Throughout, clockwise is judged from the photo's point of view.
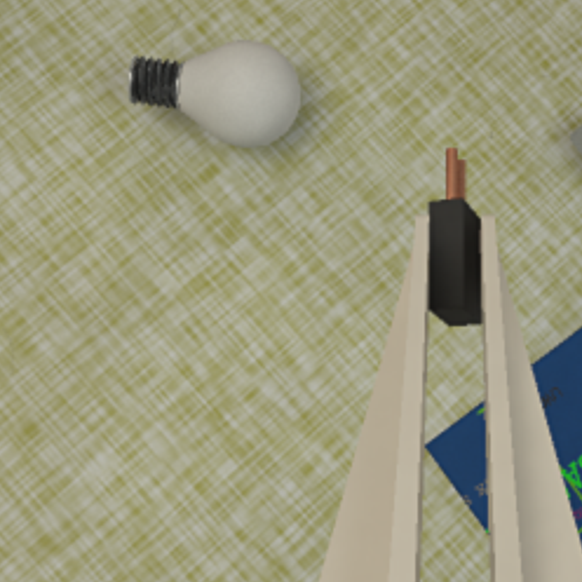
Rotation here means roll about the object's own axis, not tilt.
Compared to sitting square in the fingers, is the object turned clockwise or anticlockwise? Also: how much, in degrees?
Anticlockwise, 17°
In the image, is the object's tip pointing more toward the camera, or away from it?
Away
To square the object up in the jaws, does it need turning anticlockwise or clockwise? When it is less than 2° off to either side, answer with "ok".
Clockwise
